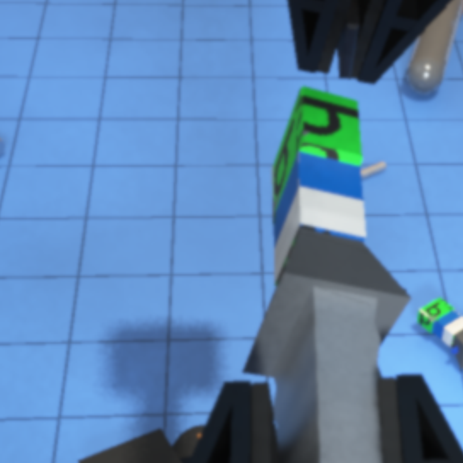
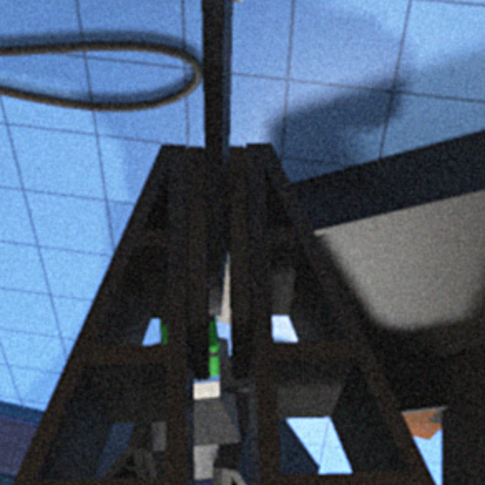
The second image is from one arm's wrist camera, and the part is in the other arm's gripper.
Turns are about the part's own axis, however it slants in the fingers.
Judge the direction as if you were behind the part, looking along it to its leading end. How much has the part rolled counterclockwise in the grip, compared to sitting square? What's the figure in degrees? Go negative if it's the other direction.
-20
